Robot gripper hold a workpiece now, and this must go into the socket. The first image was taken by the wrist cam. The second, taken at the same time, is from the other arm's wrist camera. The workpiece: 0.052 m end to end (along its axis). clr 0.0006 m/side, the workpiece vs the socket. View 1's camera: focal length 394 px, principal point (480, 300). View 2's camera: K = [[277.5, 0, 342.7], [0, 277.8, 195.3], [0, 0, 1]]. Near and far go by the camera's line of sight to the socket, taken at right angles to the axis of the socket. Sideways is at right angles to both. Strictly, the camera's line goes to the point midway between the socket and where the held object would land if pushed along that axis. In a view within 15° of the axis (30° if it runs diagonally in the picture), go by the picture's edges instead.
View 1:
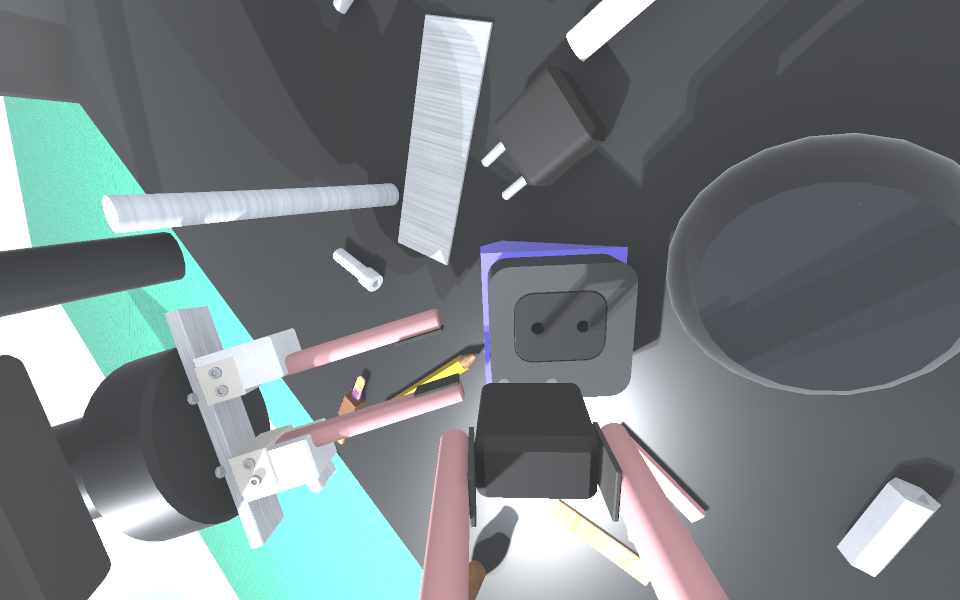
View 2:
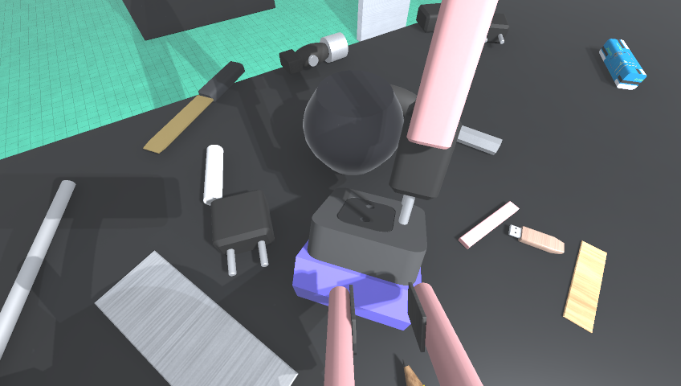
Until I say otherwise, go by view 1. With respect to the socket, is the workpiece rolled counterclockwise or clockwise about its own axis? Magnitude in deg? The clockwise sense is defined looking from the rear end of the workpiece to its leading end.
0 degrees
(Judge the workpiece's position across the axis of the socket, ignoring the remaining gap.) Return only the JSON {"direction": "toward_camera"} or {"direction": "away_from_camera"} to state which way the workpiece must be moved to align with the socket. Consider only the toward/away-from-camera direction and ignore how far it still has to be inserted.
{"direction": "toward_camera"}
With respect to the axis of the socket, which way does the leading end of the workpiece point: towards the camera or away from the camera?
away
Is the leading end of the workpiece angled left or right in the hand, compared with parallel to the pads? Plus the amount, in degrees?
right, 5 degrees
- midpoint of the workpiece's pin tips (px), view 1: (527, 383)
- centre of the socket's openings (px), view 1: (560, 327)
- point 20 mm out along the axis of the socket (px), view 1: (571, 346)
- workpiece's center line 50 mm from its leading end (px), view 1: (536, 469)
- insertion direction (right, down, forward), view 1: [-0.01, -0.29, 0.96]
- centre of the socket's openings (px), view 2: (367, 212)
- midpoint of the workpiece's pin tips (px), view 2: (404, 213)
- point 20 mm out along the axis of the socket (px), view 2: (375, 180)
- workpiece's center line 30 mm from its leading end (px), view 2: (420, 156)
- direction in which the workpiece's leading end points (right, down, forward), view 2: [-0.15, 0.88, 0.45]
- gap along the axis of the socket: 11.7 mm
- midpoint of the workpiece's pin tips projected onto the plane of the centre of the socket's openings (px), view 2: (398, 233)
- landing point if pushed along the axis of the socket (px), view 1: (524, 369)
